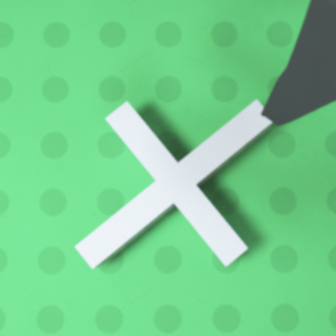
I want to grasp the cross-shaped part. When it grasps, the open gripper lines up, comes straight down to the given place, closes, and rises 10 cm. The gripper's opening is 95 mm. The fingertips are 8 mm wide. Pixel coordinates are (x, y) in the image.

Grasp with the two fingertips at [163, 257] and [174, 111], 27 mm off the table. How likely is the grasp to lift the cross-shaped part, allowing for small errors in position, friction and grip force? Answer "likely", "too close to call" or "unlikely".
too close to call
